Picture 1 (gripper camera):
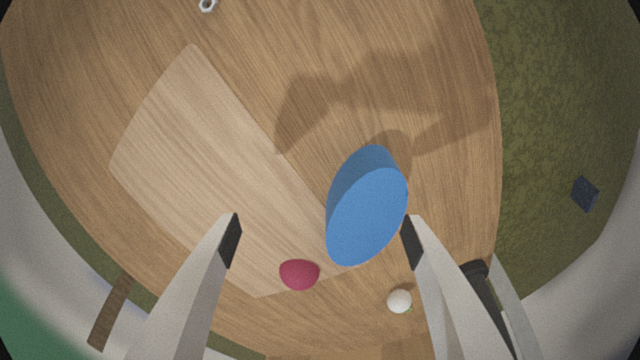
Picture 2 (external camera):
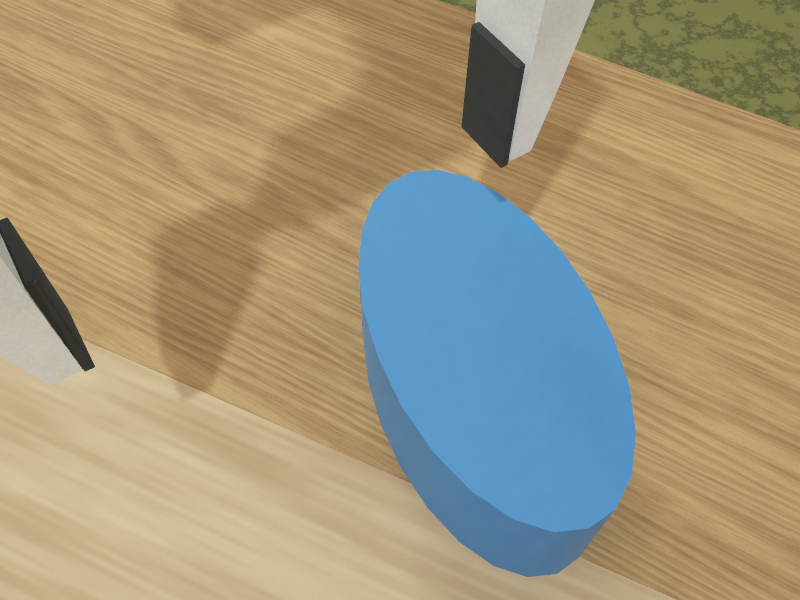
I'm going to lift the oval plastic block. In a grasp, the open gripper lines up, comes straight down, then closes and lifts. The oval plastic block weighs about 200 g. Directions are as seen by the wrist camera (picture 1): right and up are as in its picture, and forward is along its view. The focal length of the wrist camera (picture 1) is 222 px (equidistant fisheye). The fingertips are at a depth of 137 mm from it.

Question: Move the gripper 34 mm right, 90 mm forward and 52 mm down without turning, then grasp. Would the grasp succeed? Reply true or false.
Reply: false

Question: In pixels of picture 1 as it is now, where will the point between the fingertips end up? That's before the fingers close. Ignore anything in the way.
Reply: [352, 254]

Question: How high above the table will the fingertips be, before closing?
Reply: 22 mm

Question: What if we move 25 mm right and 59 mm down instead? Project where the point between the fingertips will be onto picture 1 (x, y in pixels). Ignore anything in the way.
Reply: [356, 304]

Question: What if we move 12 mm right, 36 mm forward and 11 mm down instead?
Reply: [335, 229]
